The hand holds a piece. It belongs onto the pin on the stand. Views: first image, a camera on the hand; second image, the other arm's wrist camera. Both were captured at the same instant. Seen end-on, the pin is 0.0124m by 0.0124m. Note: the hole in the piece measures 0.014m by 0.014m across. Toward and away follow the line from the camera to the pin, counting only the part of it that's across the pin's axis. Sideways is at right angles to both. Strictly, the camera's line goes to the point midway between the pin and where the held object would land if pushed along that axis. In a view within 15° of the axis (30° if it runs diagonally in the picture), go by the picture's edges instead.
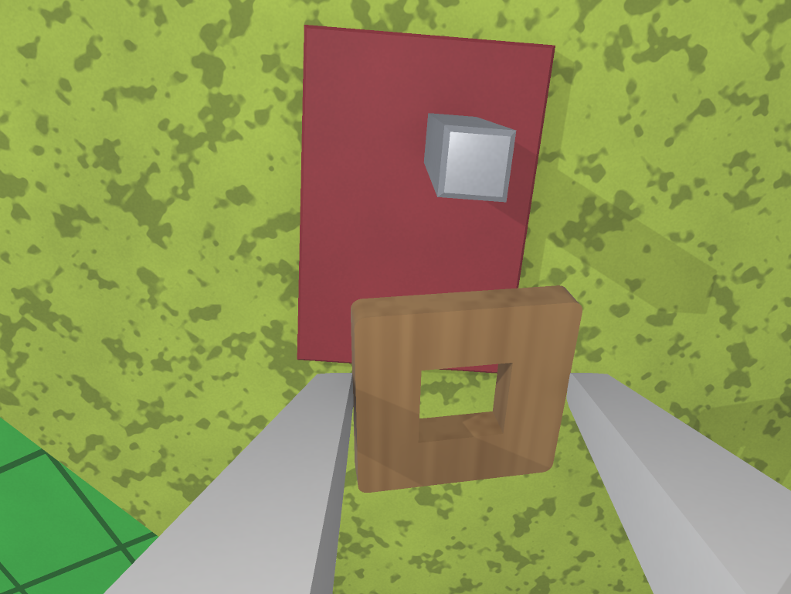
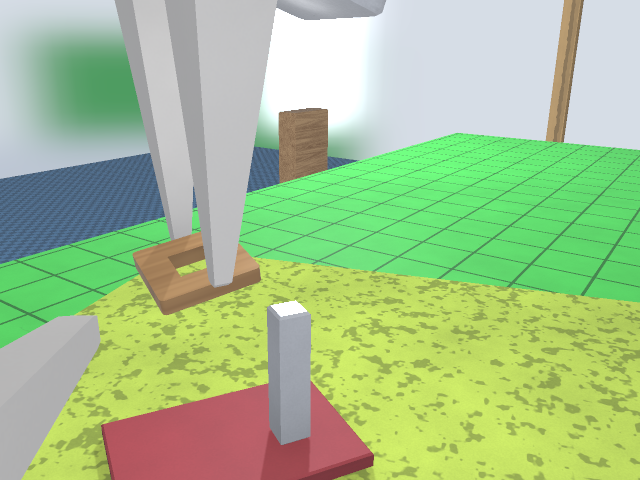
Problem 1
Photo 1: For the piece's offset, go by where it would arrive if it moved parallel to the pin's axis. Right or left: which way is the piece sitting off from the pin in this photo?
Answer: left
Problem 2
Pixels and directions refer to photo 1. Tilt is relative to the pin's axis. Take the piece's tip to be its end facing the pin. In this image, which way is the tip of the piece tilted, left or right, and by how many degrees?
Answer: Left, 5 degrees
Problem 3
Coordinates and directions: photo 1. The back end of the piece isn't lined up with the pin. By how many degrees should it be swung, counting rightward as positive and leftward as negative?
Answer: -5°
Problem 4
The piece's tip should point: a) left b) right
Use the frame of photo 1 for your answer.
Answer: b
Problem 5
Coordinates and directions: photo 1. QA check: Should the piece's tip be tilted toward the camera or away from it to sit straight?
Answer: The tip should be tilted 12° away from the camera.
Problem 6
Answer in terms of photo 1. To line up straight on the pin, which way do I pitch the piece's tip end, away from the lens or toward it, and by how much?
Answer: Away from the lens, 12°
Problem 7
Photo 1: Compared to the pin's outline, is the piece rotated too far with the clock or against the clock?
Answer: against
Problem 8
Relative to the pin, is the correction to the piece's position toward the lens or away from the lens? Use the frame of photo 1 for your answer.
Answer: Toward the lens
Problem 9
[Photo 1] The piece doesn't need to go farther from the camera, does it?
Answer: No, it doesn't.
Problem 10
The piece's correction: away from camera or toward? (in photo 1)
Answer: Toward the camera.
